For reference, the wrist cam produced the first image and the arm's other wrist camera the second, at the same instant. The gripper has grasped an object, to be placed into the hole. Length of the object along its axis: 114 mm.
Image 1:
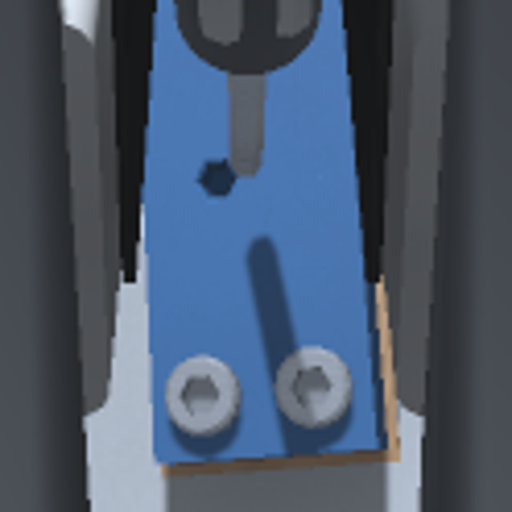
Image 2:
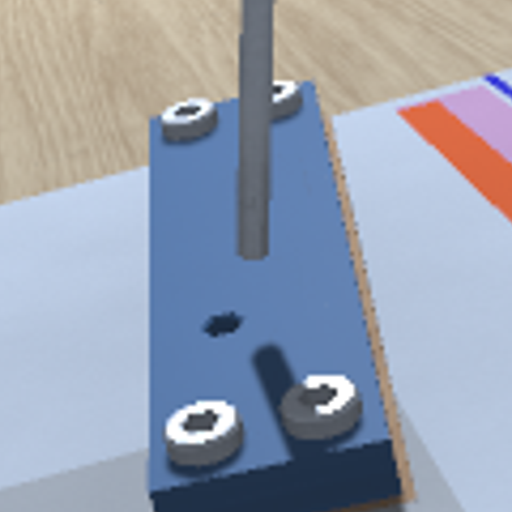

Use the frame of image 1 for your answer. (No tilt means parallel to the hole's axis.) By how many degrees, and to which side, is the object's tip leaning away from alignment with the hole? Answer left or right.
14 degrees, left

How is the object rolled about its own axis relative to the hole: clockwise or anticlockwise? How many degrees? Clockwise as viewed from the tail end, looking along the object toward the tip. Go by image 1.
Unclear from this view: somewhere between 25° clockwise and 6° anticlockwise. A closer look or another angle would help.

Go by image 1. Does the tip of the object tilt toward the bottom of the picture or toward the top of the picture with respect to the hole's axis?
Down

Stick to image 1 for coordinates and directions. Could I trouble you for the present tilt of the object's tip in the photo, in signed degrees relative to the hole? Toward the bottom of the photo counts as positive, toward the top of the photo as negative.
+6°
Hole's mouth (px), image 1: [216, 180]
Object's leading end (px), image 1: [245, 163]
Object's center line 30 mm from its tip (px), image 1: [247, 52]
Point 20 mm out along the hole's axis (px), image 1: [156, 143]
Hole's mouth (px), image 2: [222, 324]
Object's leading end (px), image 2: [252, 255]
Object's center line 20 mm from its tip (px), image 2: [256, 49]
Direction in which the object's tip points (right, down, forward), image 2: [-0.01, 0.95, 0.31]
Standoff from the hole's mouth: 6 mm
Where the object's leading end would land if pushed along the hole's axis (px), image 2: [267, 313]
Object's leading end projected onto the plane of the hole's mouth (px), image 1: [262, 174]
